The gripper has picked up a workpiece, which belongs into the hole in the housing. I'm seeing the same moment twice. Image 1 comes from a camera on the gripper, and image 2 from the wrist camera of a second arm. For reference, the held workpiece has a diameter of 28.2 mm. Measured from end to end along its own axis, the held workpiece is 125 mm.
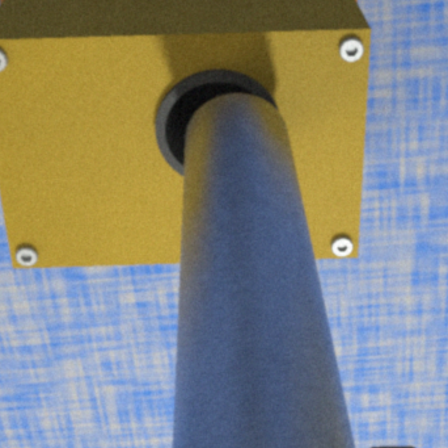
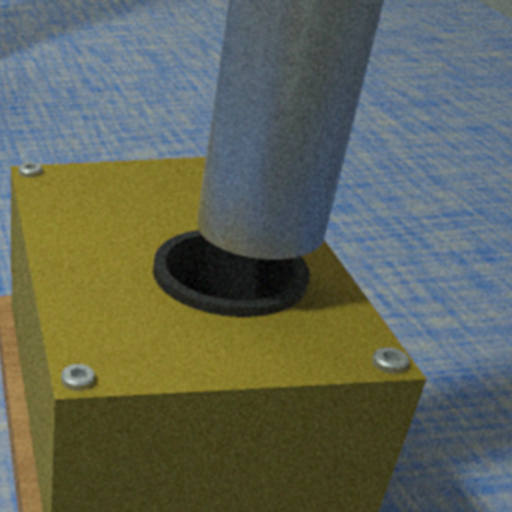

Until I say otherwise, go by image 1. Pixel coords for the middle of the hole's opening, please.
(218, 131)
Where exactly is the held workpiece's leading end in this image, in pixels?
(236, 140)
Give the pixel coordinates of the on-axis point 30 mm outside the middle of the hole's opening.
(219, 183)
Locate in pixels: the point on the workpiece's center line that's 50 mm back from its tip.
(245, 244)
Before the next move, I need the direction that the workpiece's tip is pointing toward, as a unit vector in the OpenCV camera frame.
[-0.03, -0.44, 0.90]
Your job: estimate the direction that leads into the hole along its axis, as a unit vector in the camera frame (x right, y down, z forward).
[-0.02, -0.45, 0.89]
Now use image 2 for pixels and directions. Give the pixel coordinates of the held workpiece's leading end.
(260, 226)
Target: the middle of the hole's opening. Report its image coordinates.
(230, 265)
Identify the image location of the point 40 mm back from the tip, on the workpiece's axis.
(294, 49)
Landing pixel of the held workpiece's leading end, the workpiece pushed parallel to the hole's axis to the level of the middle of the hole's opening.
(250, 275)
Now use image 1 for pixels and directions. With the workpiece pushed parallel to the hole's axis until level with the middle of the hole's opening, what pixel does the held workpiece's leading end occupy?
(235, 120)
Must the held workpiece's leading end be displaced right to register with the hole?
No
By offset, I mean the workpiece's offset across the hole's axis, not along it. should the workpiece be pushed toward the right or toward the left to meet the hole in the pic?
toward the left
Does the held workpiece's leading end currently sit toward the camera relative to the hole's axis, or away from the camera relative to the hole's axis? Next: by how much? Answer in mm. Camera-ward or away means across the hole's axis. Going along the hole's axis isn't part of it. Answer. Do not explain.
Toward, 3 mm
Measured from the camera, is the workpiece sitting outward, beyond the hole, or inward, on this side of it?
Inward
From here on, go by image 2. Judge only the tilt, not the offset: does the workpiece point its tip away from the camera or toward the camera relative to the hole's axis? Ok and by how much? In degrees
0°
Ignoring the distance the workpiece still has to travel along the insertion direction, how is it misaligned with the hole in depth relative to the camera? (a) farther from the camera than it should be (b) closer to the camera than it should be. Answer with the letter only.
b
